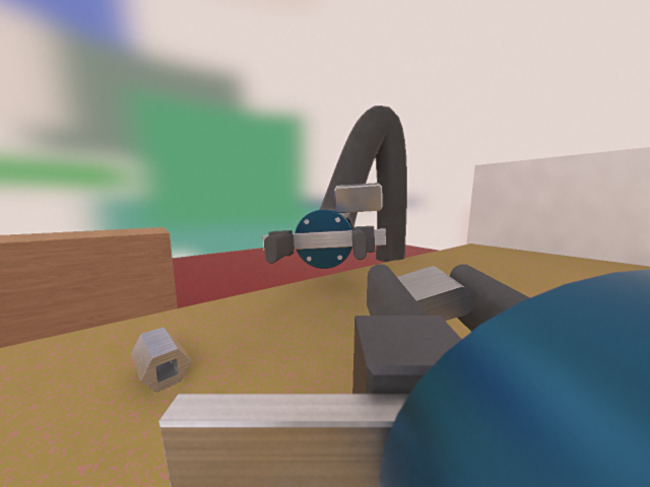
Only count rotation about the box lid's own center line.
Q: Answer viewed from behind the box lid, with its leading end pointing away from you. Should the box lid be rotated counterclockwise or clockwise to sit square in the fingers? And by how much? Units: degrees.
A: Clockwise, 19 degrees
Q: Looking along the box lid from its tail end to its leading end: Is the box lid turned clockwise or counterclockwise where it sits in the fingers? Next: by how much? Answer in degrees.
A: Counterclockwise, 19 degrees
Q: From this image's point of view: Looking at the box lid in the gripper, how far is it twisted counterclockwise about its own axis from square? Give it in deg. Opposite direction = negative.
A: 19
